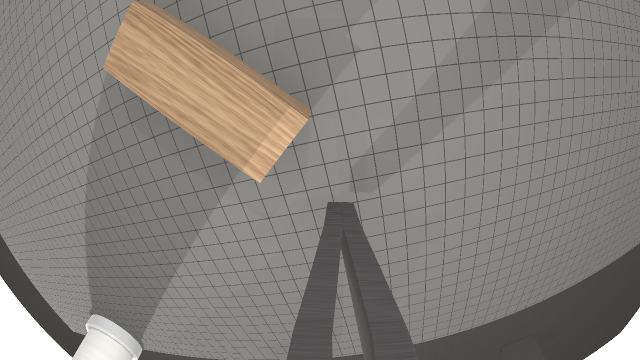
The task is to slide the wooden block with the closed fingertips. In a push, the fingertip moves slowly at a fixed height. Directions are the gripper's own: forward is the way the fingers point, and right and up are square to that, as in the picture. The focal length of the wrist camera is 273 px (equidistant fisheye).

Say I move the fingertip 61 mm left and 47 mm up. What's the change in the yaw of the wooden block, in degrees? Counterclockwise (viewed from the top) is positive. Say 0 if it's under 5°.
-9

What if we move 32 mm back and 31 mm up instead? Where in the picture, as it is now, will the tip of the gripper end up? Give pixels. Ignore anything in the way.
(347, 192)

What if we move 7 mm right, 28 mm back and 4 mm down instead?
(355, 250)

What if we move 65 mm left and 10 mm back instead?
(222, 219)

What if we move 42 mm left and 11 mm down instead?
(266, 227)

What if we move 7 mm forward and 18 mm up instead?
(340, 179)
